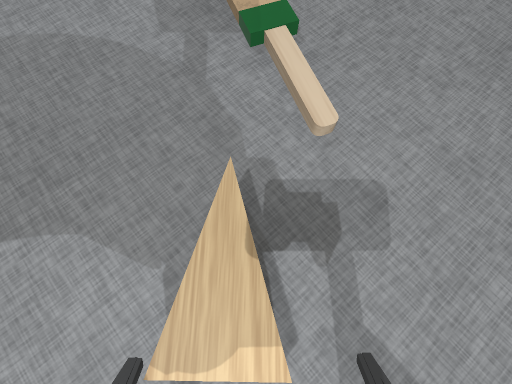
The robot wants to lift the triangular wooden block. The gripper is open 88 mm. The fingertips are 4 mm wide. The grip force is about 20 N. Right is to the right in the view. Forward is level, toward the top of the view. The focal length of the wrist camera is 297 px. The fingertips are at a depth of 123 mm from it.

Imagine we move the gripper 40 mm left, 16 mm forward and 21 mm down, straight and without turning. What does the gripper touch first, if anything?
The triangular wooden block

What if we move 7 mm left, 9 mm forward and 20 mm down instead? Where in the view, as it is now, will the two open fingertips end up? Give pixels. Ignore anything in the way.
(145, 332) and (326, 329)

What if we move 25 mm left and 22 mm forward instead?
(93, 303) and (294, 300)

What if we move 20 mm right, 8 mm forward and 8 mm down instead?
(197, 337) and (392, 333)
